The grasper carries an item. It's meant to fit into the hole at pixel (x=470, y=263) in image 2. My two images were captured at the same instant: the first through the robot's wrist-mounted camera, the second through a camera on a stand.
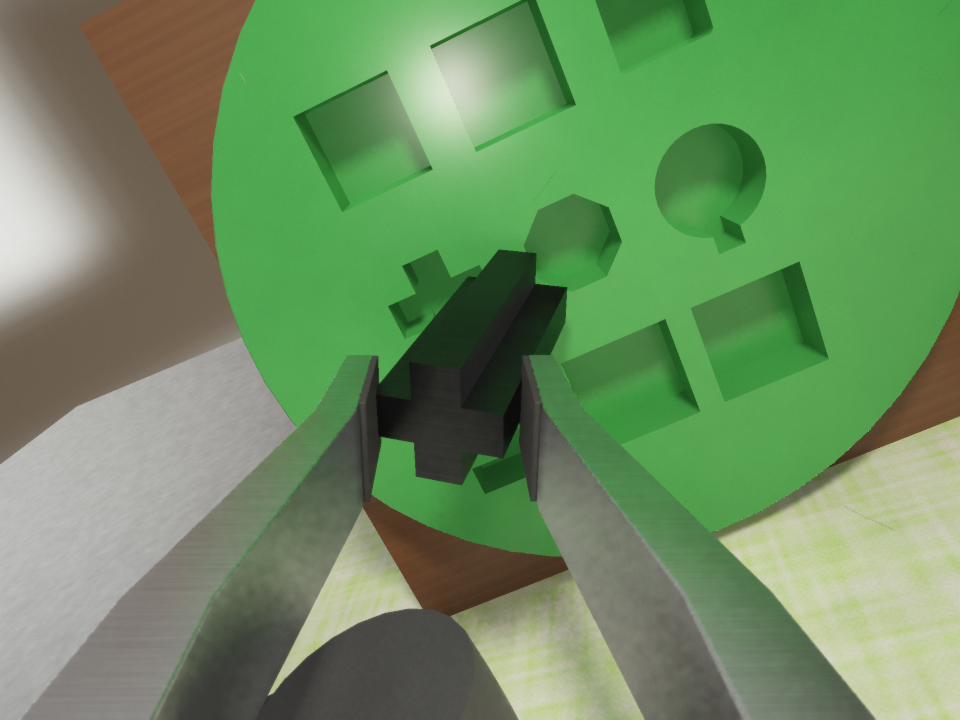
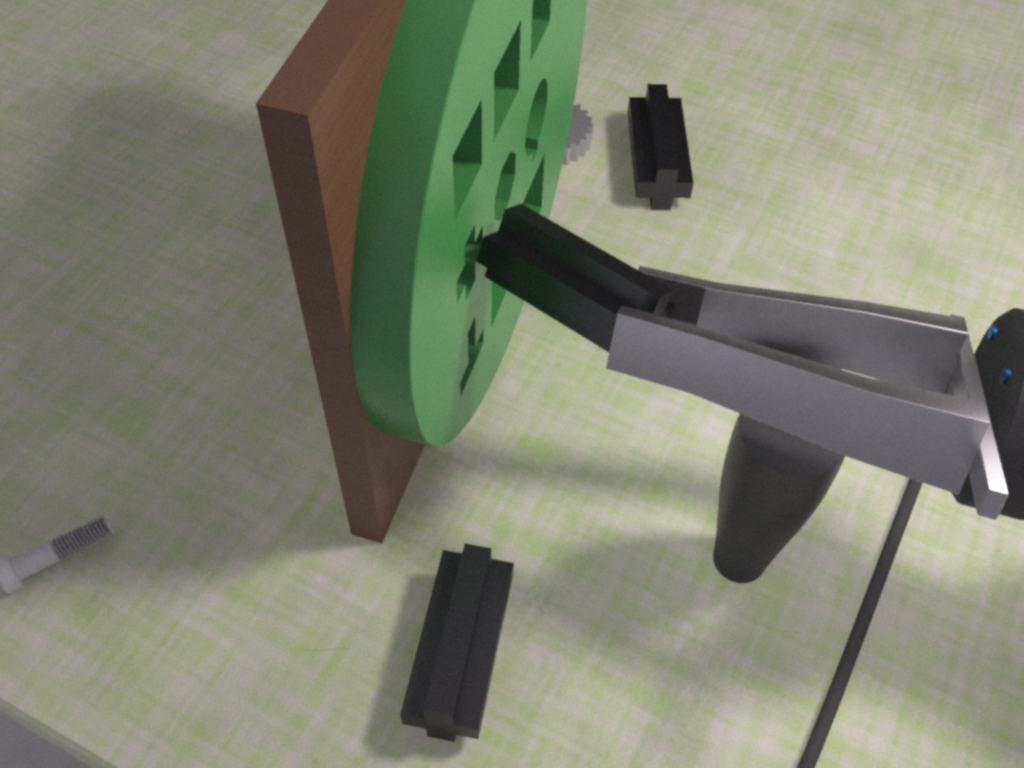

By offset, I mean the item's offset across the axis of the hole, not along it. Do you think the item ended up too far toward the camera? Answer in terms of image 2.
No

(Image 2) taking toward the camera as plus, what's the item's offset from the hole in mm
-19 mm

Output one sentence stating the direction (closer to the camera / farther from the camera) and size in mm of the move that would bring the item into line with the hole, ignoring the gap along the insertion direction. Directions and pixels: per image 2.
Move it 19 mm closer to the camera.

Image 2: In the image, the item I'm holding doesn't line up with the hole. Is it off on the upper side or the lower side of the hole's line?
upper

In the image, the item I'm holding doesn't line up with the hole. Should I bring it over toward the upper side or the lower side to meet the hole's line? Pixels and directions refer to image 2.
lower

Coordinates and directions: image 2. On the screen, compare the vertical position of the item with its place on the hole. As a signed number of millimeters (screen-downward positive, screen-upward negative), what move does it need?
+11 mm

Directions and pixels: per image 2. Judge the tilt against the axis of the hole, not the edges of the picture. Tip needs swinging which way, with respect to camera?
Toward the camera.

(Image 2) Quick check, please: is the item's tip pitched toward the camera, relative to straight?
No

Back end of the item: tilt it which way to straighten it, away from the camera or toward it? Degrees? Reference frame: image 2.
Away from the camera, 14°

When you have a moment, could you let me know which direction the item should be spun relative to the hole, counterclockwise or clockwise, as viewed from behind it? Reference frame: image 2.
Counterclockwise

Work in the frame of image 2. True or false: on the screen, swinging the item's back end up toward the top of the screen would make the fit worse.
False

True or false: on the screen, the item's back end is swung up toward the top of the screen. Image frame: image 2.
False

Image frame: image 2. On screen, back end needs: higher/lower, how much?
Higher, 15°
